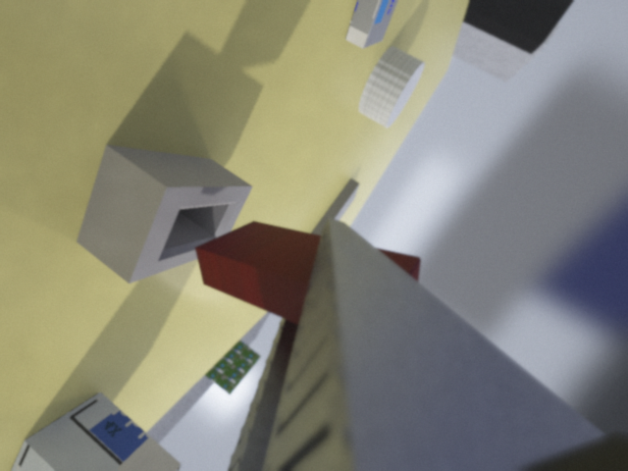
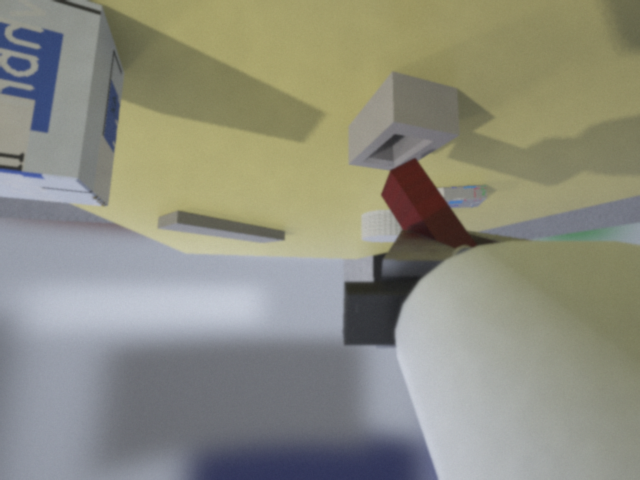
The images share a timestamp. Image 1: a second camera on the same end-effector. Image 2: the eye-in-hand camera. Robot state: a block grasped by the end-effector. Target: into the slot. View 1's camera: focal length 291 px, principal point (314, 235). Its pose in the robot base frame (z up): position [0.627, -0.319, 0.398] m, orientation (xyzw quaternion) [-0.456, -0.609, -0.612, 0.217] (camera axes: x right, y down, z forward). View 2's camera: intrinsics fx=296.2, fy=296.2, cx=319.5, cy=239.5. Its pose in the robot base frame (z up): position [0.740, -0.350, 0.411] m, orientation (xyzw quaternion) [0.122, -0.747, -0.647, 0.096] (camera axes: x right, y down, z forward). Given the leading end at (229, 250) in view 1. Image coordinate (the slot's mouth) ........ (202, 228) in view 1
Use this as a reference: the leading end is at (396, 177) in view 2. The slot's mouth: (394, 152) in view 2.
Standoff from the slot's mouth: 12.0 mm
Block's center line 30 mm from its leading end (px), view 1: (307, 274)
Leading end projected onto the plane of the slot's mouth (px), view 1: (200, 229)
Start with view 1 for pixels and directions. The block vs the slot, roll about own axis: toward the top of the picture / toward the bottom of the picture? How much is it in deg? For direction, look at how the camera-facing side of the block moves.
Down, 18°
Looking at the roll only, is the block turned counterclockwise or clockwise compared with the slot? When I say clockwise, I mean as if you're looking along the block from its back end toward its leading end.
Counterclockwise
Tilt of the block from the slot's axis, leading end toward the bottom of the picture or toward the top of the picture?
Down
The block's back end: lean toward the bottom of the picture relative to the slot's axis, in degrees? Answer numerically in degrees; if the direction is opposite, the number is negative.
-13
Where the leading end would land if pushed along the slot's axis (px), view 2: (395, 151)
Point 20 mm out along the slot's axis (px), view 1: (251, 262)
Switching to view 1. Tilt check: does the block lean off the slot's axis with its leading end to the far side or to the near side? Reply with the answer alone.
Far side
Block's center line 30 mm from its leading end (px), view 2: (434, 234)
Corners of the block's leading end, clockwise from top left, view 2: (390, 169), (413, 158), (401, 183), (381, 193)
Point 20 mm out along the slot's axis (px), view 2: (395, 195)
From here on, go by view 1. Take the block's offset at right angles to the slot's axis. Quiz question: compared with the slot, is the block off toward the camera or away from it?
Toward it
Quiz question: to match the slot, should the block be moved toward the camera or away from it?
Away from it
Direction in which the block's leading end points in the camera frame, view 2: [-0.46, -0.85, 0.26]
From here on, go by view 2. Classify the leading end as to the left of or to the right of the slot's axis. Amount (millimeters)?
Right, 0.4 mm
